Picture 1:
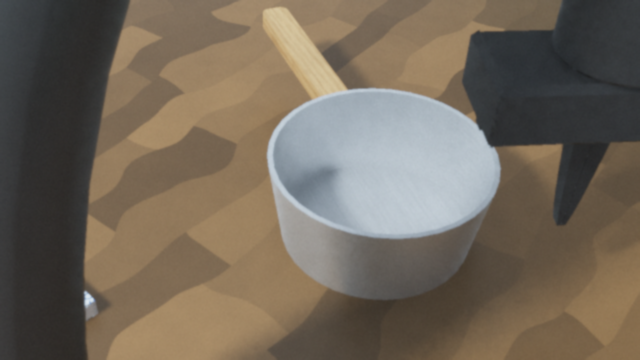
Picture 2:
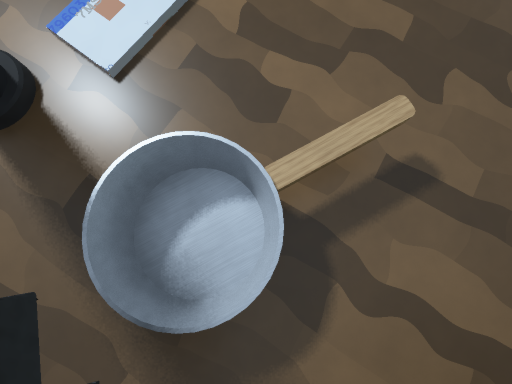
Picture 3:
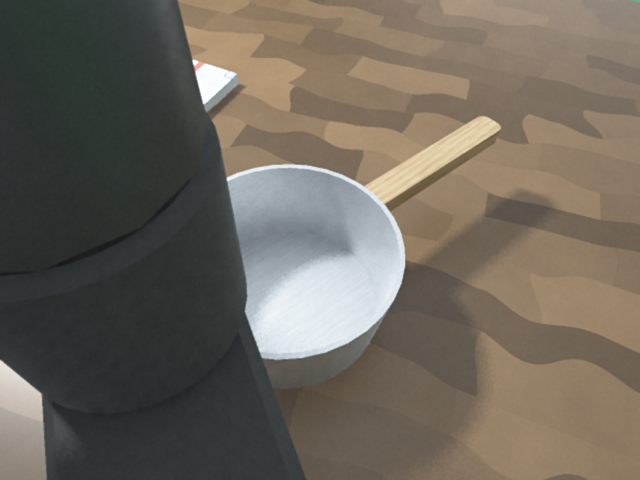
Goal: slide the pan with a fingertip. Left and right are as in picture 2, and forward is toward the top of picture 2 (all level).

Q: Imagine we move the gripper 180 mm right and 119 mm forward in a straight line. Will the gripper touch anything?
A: No
